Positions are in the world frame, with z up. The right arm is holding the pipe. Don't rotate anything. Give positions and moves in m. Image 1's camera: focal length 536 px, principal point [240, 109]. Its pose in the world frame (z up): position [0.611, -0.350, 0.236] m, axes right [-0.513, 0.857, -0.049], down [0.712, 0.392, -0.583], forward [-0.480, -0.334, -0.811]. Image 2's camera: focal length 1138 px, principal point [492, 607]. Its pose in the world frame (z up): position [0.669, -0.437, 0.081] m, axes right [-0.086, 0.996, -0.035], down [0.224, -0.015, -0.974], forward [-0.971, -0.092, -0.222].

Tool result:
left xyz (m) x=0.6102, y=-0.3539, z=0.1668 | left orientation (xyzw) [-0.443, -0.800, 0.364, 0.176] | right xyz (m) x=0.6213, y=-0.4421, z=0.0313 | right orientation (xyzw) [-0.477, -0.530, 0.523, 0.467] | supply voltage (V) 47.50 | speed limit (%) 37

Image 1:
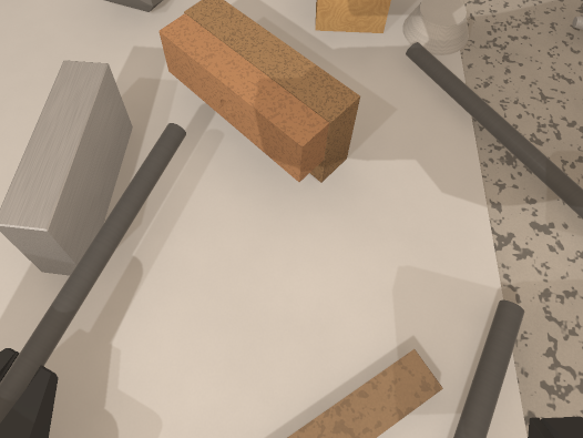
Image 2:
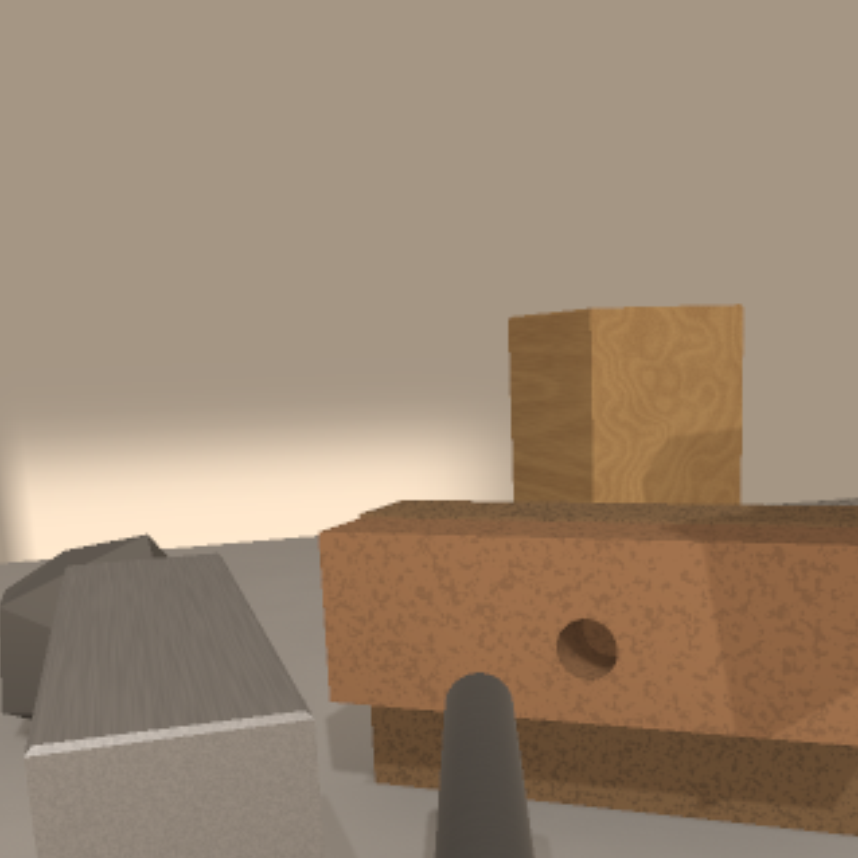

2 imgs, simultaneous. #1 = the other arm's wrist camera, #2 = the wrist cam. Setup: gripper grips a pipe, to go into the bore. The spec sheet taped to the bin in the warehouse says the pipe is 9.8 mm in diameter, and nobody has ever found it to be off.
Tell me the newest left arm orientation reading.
[-0.443, -0.800, 0.364, 0.176]
